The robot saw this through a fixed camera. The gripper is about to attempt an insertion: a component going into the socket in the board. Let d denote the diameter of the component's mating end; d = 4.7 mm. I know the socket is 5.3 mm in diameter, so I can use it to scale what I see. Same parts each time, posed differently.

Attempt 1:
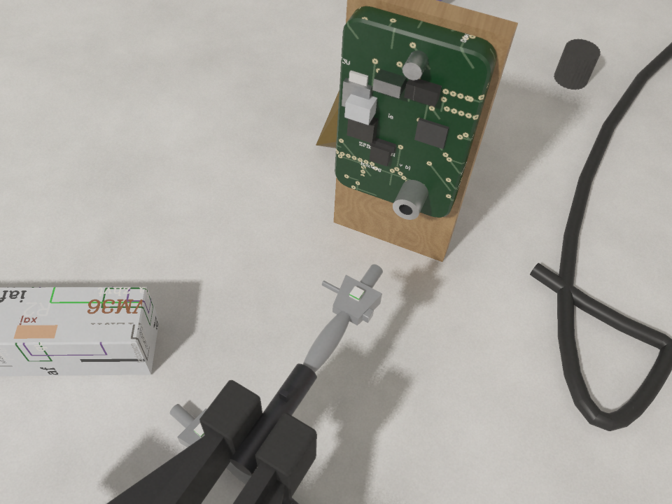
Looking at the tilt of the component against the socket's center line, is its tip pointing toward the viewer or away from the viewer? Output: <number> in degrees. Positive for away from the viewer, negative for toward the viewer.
-1.6

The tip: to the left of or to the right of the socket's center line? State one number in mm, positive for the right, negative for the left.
0.0

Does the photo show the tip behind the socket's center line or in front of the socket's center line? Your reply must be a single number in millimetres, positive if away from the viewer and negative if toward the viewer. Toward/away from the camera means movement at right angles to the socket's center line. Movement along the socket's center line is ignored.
0.0

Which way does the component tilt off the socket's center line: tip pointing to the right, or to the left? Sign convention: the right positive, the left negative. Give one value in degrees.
+7.4

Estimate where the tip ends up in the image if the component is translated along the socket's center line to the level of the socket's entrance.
[405, 209]

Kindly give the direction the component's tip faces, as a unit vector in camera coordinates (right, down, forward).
[0.51, -0.68, 0.52]

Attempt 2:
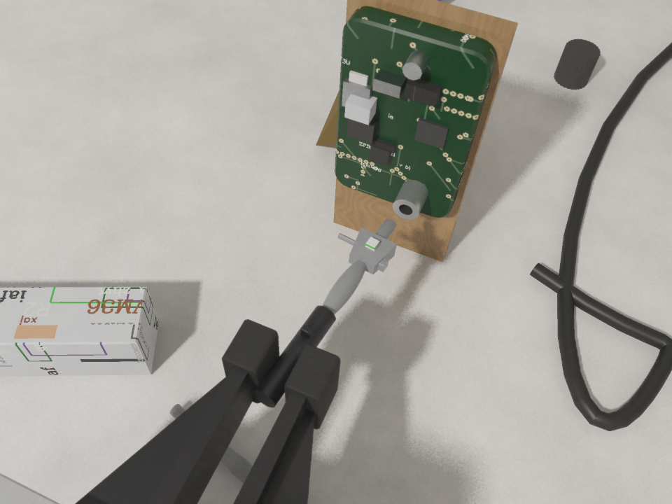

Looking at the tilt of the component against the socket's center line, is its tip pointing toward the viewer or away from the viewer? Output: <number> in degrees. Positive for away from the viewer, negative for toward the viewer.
+1.3

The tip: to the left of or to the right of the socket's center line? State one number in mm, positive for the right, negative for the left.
-2.6

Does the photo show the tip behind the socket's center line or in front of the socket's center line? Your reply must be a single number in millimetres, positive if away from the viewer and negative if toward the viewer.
-2.8

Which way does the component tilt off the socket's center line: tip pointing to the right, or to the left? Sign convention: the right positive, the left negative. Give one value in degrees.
+7.4

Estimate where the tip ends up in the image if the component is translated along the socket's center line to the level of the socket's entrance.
[401, 202]

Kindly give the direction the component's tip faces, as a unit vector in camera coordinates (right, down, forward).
[0.51, -0.66, 0.56]

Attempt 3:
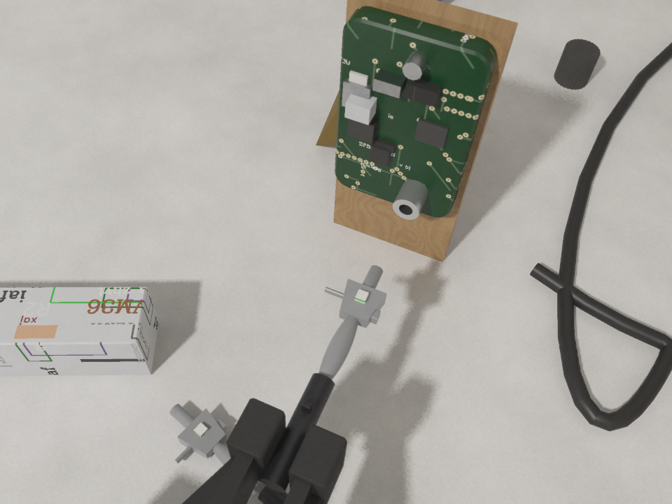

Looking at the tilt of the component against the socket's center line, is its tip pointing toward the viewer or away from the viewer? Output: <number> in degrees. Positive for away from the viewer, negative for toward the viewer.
0.0

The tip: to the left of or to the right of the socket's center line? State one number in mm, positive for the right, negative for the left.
0.0

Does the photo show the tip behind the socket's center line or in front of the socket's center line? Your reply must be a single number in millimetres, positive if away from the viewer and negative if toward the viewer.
0.0

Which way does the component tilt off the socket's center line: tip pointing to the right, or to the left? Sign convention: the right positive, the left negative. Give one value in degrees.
0.0

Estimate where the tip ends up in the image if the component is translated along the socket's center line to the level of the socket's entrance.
[405, 209]

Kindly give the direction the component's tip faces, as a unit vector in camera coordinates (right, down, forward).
[0.40, -0.73, 0.56]
